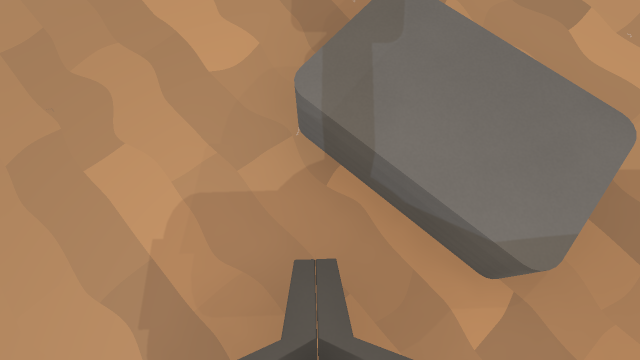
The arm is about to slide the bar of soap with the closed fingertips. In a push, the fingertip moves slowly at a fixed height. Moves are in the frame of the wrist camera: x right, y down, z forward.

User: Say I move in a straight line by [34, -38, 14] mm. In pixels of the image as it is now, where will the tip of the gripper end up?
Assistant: [425, 152]

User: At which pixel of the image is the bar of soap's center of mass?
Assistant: [446, 125]

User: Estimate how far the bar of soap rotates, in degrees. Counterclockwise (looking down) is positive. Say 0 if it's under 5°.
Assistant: 0

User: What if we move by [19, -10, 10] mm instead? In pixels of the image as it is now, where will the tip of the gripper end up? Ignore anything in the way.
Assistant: [379, 245]

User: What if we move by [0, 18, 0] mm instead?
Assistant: [315, 350]

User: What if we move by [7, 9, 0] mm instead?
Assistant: [342, 317]
